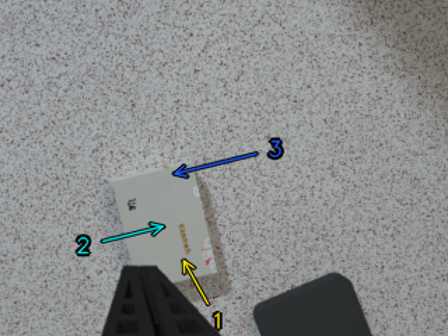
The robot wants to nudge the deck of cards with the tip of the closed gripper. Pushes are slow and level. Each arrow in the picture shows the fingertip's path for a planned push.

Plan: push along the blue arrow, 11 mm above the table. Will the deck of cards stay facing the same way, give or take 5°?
No

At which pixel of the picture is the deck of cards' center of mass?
[163, 224]

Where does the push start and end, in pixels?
From [256, 153] to [174, 173]
